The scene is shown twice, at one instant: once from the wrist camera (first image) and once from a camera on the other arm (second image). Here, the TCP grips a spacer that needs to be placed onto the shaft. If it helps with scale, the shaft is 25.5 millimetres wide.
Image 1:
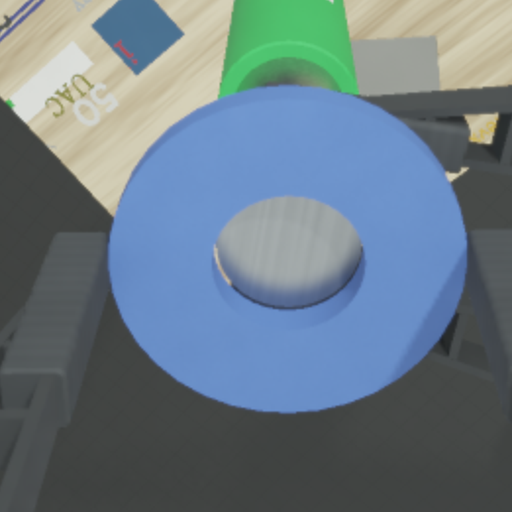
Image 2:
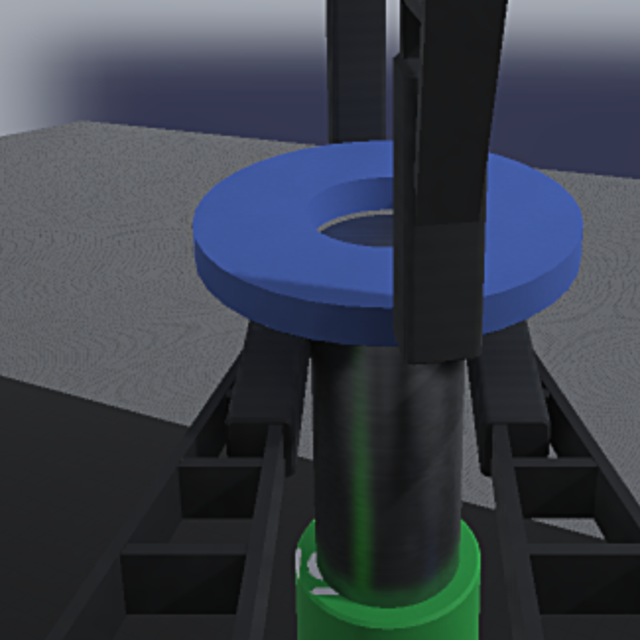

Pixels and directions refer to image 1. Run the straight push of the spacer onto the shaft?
Yes. It's lined up and straight, so slide it straight on.
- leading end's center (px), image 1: (288, 246)
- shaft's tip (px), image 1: (289, 244)
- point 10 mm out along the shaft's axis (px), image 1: (289, 275)
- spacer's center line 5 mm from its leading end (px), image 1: (288, 261)
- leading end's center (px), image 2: (387, 244)
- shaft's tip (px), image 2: (387, 248)
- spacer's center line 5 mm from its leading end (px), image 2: (387, 215)
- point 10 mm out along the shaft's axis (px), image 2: (387, 190)
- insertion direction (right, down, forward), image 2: [0.00, 0.95, 0.31]
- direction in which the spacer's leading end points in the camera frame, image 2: [0.00, 0.95, 0.32]
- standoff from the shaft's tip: 1 mm
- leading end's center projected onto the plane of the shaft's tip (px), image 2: (387, 248)
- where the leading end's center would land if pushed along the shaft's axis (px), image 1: (288, 244)

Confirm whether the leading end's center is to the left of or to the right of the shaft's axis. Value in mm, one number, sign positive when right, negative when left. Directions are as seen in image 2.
0
